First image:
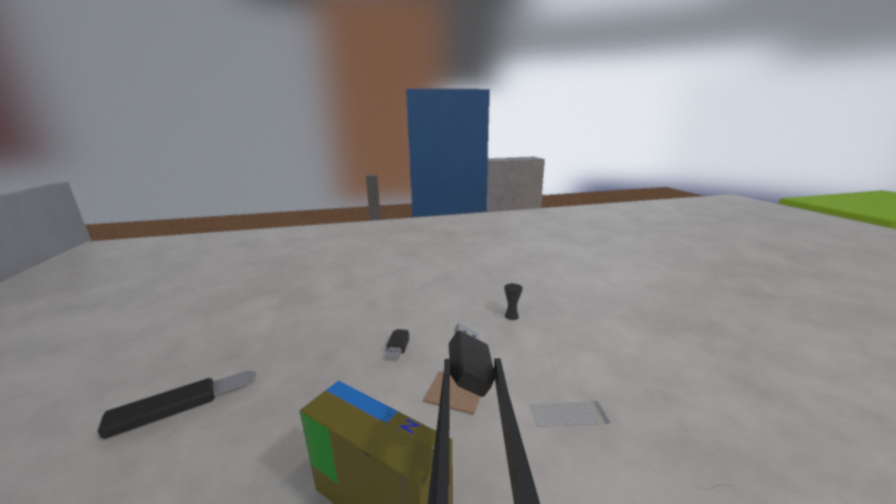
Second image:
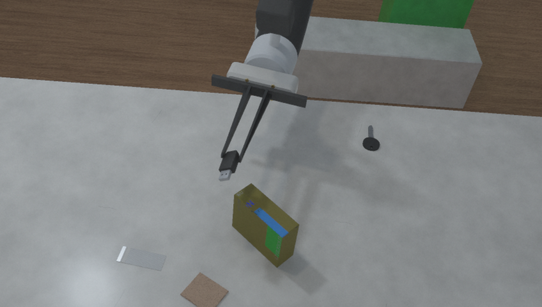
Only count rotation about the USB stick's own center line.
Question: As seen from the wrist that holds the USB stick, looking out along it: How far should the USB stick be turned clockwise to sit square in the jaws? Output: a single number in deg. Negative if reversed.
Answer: -31
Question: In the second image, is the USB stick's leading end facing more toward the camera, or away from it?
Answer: toward
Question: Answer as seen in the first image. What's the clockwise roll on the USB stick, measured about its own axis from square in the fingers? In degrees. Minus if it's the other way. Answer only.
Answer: 31
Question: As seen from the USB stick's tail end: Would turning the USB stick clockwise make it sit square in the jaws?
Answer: no
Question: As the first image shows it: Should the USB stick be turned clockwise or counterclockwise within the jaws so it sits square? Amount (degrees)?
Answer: counterclockwise, 31 deg
